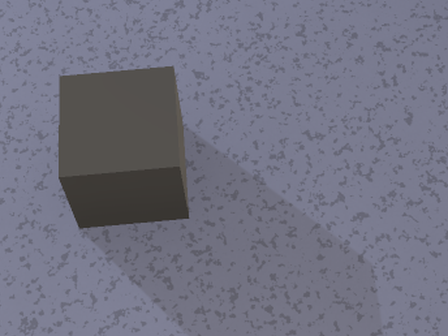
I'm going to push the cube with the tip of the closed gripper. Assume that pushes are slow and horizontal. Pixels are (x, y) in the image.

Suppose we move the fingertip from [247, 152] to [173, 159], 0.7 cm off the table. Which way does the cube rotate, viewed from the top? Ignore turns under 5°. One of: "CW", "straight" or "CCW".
straight
